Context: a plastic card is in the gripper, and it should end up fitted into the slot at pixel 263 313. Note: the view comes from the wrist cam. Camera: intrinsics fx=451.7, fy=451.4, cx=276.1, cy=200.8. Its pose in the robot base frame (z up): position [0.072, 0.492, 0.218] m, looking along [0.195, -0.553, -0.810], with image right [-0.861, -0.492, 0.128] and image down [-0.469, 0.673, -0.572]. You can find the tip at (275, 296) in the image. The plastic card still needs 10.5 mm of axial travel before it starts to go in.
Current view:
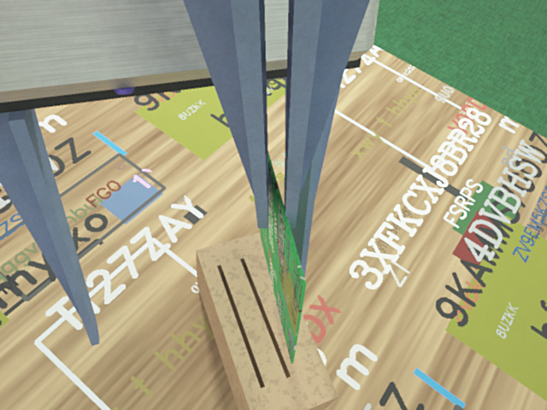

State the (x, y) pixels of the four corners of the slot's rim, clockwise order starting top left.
(240, 260), (244, 258), (290, 375), (286, 376)
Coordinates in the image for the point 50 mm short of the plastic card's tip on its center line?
(275, 244)
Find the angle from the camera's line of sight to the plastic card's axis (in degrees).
19 degrees
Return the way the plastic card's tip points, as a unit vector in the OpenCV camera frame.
[0.00, 0.51, 0.86]
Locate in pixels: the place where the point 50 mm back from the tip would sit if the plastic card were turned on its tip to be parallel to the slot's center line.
(295, 233)
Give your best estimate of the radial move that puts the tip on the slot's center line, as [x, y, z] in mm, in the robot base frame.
[1.7, 4.9, 0.0]
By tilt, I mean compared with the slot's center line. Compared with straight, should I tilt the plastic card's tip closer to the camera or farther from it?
Closer to the camera.
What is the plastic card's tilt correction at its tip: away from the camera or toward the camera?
The tip needs 6° toward the camera.
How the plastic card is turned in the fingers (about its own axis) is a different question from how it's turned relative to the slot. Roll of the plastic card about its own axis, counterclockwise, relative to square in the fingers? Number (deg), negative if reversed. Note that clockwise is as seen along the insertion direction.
13
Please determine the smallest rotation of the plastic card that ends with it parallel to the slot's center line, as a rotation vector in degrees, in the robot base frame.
[8, -4, 0]
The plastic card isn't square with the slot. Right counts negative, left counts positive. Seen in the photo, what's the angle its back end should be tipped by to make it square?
-6°
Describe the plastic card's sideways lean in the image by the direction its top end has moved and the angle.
Left, 6°
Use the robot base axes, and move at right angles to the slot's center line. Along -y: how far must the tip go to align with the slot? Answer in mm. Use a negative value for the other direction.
-4.9
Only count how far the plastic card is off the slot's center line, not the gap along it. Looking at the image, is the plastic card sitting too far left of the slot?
No
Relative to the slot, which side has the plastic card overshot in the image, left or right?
Right
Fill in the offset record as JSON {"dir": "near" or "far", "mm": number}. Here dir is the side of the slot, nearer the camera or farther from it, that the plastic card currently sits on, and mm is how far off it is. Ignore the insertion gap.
{"dir": "far", "mm": 4.3}
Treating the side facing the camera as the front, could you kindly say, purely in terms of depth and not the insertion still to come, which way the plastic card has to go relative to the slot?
Toward the front
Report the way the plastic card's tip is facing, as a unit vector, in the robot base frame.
[-0.07, -0.13, -0.99]
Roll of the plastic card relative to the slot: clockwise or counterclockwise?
clockwise
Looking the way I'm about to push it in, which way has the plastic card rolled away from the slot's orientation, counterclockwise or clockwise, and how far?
Clockwise, 8°.
